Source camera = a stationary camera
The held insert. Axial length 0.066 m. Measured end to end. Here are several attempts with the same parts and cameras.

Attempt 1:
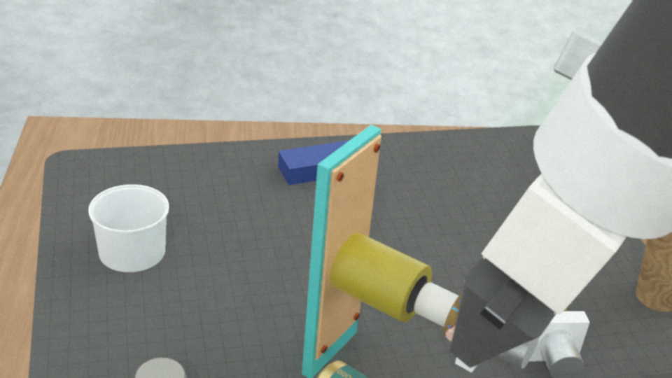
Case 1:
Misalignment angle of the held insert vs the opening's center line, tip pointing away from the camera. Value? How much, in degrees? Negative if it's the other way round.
0

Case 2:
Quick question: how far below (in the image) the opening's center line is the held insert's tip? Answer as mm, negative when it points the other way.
0.0

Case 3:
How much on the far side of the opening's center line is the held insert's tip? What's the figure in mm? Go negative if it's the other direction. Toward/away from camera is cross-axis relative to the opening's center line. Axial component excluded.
0.0

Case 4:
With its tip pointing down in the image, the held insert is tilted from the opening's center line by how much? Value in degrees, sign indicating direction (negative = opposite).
0

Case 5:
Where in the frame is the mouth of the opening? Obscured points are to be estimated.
x=416, y=294

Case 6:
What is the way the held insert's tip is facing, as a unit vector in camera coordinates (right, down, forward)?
[-0.83, -0.37, 0.42]

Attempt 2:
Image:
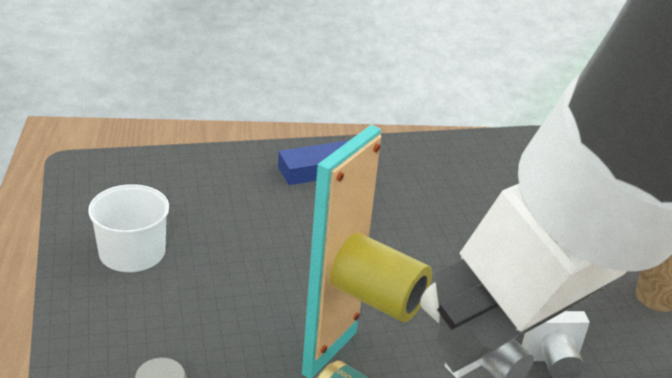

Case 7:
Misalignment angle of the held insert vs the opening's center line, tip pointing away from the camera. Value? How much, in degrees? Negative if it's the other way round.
13

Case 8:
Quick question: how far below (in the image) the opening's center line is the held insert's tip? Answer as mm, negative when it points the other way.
-3.9

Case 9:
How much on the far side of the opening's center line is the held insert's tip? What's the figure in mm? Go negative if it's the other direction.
-4.2

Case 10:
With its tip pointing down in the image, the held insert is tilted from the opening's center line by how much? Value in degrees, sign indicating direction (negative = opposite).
-14

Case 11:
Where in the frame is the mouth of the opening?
x=416, y=294

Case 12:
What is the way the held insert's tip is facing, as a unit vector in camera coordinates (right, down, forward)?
[-0.60, -0.52, 0.61]

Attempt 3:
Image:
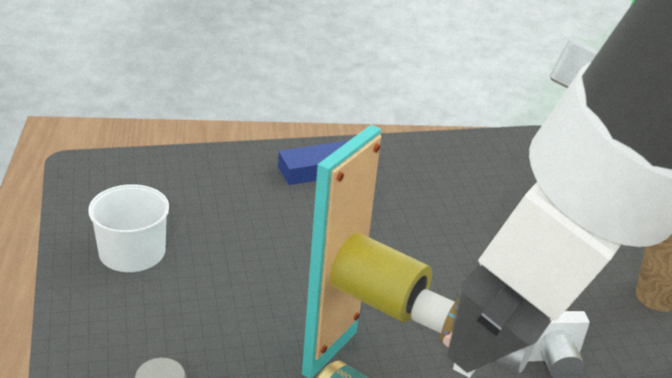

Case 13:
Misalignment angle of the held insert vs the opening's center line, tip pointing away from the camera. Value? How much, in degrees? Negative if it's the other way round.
0

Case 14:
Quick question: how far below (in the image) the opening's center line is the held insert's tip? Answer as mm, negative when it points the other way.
4.4

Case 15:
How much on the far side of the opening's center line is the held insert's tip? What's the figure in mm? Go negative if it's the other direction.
4.0

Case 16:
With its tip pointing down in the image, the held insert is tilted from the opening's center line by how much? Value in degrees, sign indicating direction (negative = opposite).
2

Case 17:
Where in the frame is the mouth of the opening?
x=416, y=294

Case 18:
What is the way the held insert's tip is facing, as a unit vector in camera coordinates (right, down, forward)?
[-0.84, -0.35, 0.41]

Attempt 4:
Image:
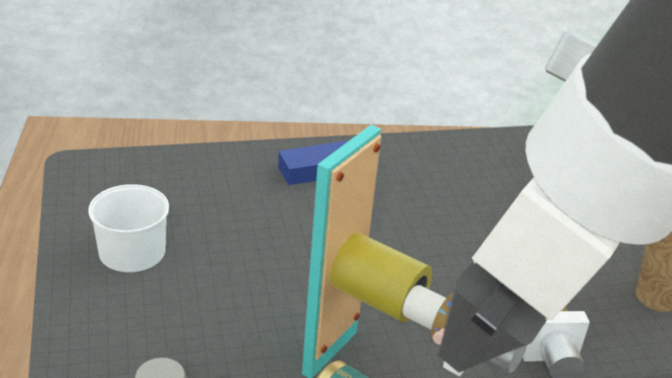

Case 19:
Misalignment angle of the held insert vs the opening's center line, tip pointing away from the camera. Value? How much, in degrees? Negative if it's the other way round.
3

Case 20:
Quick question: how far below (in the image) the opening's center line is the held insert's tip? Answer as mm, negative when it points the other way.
4.2

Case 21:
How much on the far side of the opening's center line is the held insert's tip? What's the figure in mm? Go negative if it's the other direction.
-7.3

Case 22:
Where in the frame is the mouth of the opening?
x=416, y=294

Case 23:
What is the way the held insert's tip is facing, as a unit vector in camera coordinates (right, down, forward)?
[-0.81, -0.36, 0.47]

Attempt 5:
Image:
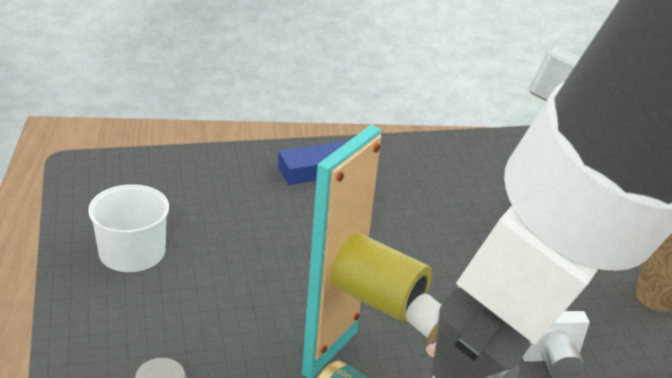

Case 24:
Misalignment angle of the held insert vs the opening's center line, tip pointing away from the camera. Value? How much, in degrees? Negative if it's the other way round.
8

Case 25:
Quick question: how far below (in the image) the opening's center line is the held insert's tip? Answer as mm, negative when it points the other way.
6.2

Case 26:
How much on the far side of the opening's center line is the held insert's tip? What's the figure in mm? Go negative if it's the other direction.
2.8

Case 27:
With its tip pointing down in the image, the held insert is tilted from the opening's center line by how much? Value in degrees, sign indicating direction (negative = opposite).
-13

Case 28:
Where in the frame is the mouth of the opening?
x=416, y=294

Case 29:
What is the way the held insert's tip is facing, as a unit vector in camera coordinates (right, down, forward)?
[-0.65, -0.52, 0.54]

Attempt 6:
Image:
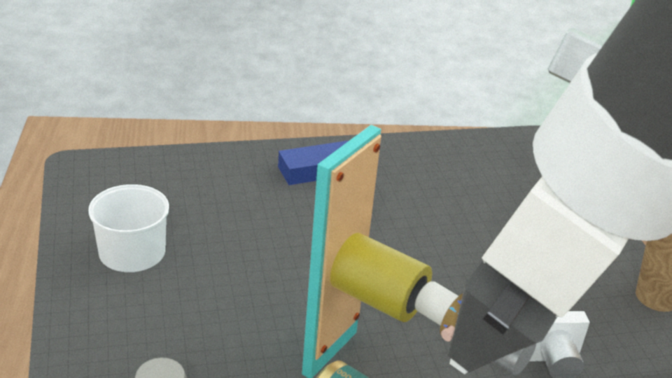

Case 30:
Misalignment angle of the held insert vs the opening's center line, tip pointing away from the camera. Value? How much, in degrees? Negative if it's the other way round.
6

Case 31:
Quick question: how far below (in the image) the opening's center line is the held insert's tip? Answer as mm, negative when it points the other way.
-1.4

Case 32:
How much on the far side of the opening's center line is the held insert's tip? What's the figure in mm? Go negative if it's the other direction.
1.6

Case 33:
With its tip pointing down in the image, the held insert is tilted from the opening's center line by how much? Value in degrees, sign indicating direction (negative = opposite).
-5

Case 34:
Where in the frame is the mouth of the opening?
x=416, y=294

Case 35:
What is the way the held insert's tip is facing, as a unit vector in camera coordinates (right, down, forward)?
[-0.74, -0.43, 0.52]

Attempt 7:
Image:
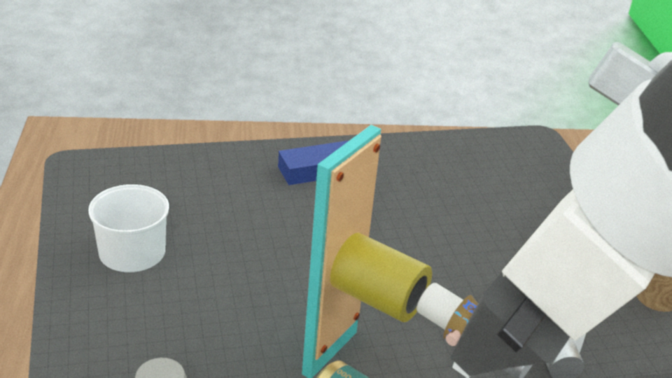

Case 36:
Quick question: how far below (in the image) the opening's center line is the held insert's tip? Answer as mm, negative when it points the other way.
-1.0

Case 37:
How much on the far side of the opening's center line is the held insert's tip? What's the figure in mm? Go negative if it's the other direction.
-5.7

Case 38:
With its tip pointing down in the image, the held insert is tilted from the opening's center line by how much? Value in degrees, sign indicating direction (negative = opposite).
-6

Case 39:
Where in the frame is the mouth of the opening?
x=416, y=294

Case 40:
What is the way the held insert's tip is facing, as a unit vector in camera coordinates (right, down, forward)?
[-0.78, -0.47, 0.41]

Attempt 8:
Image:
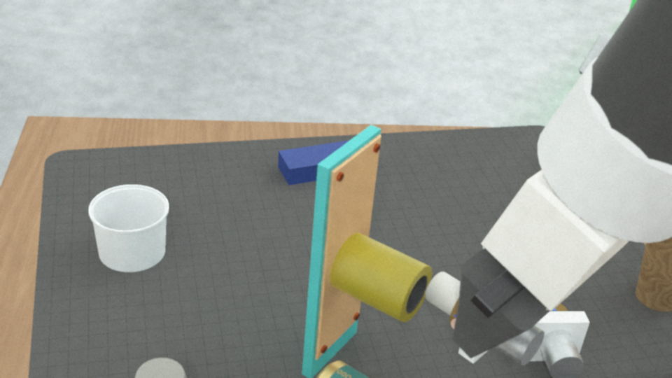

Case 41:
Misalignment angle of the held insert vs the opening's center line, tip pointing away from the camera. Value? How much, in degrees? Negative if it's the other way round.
6

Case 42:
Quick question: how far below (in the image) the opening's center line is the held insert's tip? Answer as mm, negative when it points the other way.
-9.0

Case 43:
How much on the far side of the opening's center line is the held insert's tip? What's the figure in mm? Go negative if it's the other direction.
9.5

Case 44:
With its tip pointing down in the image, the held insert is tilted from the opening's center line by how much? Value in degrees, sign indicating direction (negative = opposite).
-6

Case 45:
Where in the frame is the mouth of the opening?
x=416, y=294

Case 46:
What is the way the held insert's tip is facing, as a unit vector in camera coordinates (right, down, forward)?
[-0.73, -0.45, 0.51]
